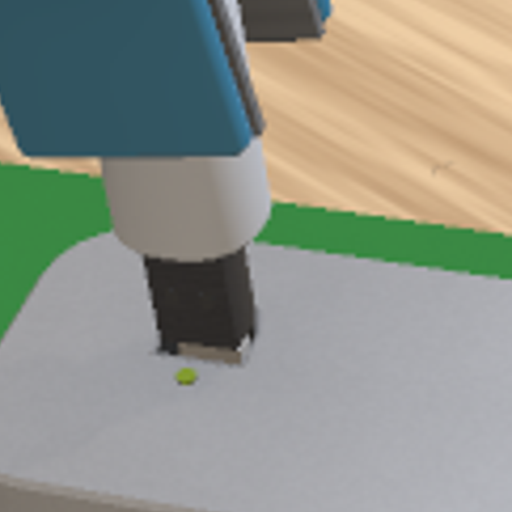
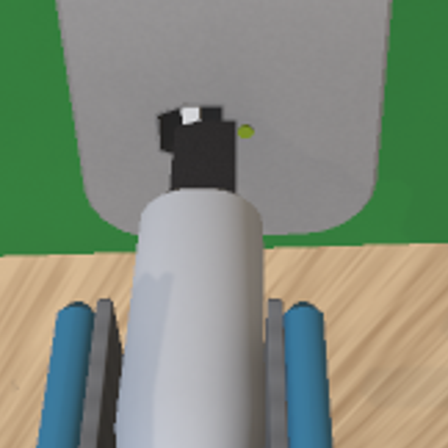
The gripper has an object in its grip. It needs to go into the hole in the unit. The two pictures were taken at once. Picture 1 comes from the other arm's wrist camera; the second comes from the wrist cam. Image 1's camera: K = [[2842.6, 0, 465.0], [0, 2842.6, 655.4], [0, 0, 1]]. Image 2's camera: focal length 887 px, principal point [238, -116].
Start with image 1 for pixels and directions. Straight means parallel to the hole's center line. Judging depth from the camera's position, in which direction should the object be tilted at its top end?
Toward the camera's position

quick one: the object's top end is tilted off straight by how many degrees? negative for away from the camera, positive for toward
-3°

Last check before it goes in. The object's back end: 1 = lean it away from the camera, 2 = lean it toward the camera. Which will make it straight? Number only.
2

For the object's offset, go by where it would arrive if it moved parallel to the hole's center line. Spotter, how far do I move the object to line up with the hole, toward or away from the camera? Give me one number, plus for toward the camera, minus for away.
-2.4 mm

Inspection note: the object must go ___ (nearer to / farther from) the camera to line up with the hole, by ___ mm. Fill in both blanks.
Farther from, 2.4 mm
